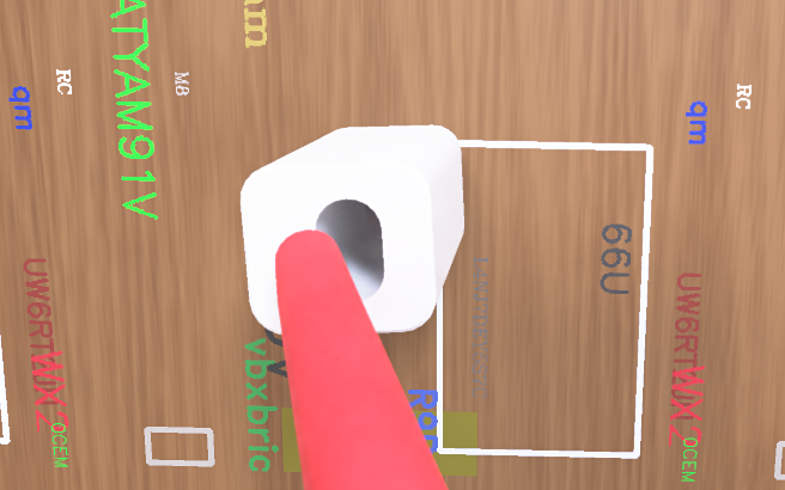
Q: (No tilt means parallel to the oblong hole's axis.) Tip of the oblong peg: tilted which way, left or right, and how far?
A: 21° to the left

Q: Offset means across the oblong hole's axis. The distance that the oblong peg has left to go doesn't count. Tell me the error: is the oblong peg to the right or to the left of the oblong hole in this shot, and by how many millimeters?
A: To the left, 6.2 millimeters

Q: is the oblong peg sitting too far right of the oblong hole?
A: no

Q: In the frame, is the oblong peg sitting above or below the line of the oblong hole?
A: Below

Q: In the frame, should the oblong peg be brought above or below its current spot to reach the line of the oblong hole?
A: Above
